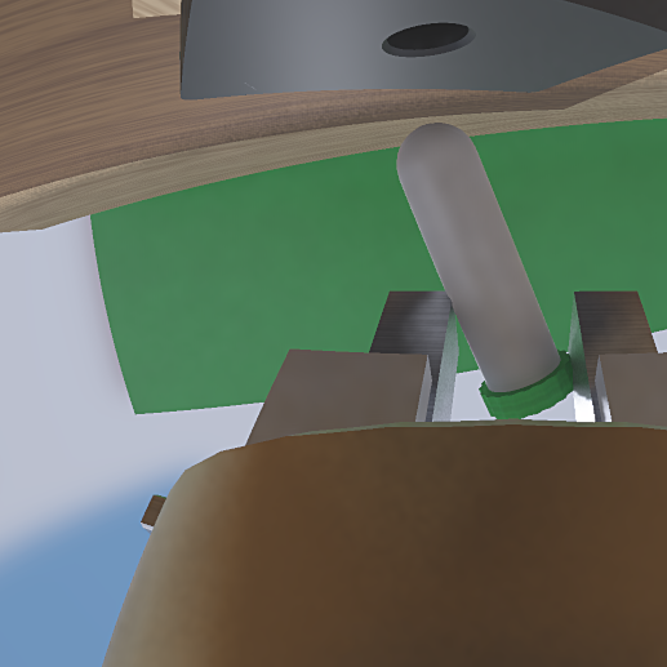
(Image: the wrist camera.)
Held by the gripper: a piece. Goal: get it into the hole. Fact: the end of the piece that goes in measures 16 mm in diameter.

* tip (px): [423, 126]
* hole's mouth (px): [428, 41]
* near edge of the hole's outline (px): [427, 26]
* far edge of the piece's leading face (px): [423, 128]
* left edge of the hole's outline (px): [388, 47]
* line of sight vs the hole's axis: 69.7 deg
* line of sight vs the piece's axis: 78.1 deg
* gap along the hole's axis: 1.74 cm
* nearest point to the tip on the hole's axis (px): [439, 124]
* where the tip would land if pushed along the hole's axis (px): [412, 44]

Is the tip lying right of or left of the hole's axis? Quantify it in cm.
0.32 cm left

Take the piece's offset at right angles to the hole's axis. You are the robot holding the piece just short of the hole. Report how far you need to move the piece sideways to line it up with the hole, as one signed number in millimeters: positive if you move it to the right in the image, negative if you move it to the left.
+3.2 mm

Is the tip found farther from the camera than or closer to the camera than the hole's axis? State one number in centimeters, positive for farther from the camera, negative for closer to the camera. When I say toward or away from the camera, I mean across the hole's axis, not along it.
0.05
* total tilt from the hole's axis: 13.7 deg
